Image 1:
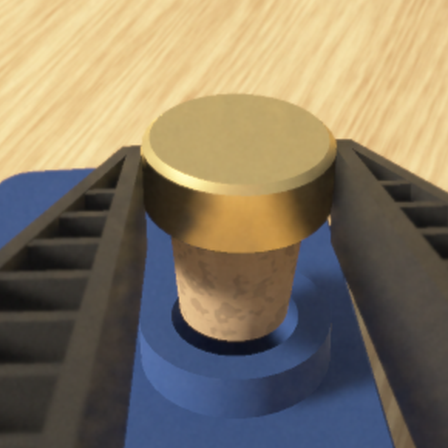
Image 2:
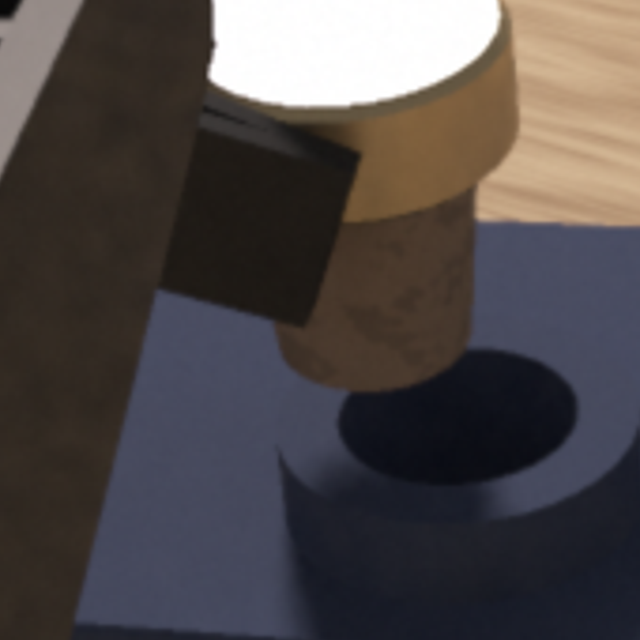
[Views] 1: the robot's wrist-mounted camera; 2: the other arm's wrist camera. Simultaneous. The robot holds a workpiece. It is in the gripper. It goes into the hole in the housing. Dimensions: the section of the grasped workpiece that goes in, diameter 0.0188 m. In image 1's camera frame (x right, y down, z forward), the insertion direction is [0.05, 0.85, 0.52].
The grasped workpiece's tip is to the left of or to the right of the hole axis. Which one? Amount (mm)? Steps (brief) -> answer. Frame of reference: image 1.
Bottom at [233, 305], hole at [234, 313]
Gap along the axis ≈ 6.9 mm
Pushed straight in, it lands at [234, 341]
Its miss has a component of 0.6 px left
Scale that way ≈ 6.53 px/mm
Offset = 0.6 / 6.53 = 0.1 mm
=> 0.1 mm left

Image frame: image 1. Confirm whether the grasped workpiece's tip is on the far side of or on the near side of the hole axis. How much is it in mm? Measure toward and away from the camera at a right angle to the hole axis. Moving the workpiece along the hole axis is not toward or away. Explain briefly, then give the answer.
Image 1: bottom at [233, 305], hole at [234, 313]
Image 2: bottom at [375, 333], hole at [457, 414]
Let g be the gap along the axis, d the offset away from image 1's camera, and s the offset to the right in image 1
s ≈ -0.1 mm
In image 1 it looks 1.2 mm out along the axis: 0.78 g + 0.63 d = 1.2
In image 2 it looks -6.2 mm across the axis (right is positive): 0.95 d - 0.32 s = -6.2
Solving: g = 6.8 mm, d = -6.6 mm
=> 6.6 mm to the near side

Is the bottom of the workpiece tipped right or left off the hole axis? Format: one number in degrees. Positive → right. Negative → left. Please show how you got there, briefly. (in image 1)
Bottom at [233, 305]
20 mm back along its center line: [237, 192]
If it were straight, that would be at [232, 192]
The difference has a component of 4.8 px right
At about 7.22 px/mm, that's 4.8 / 7.22 = 0.7 mm
Its top leans asin(0.7 / 20) = 2° that way, so its bottom points left
=> -2

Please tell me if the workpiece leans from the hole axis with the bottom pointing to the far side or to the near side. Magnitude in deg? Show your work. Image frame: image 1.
Bottom at [233, 305]
20 mm back along its center line: [237, 192]
If it were straight, that would be at [232, 192]
The difference has a component of 0.1 px to the far side
At about 3.94 px/mm, that's 0.1 / 3.94 = 0.0 mm
Its top leans asin(0.0 / 20) = 0° that way
=> 0°
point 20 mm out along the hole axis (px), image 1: [233, 207]
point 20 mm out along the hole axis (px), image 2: [440, 202]
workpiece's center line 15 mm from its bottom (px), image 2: [358, 177]
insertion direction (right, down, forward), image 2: [0.08, 0.92, 0.39]
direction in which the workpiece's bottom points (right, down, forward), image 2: [0.09, 0.90, 0.42]
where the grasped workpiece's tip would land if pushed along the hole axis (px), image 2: [382, 405]
